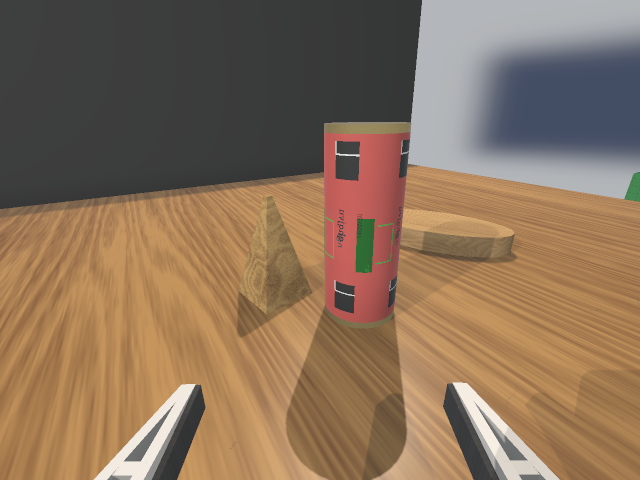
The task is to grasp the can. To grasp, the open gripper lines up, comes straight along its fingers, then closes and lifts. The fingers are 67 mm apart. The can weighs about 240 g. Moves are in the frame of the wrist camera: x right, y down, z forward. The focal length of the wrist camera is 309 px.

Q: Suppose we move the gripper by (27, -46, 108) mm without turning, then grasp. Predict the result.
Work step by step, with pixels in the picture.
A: Open fingertips: (311, 236) and (417, 235)
Their height above the table: 68 mm
Way in: clear.
The fingers overlap it by 4 mm from their tips.
They only catch its edge, so the first finger pushes it aside.
Answer: A finger catches its edge, and pushes it aside.

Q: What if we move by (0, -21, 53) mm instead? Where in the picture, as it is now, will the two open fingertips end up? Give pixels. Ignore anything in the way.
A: (247, 289) and (397, 288)

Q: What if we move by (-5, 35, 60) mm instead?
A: (241, 405) and (382, 404)

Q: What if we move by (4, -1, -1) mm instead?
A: (216, 395) and (461, 393)

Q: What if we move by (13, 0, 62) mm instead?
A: (279, 330) and (419, 329)

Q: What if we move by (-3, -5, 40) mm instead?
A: (232, 333) and (397, 332)

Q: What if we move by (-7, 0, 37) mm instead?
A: (220, 349) and (389, 348)

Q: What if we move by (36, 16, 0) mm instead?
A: (334, 452) and (575, 451)

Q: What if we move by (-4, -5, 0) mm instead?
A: (190, 379) and (431, 378)
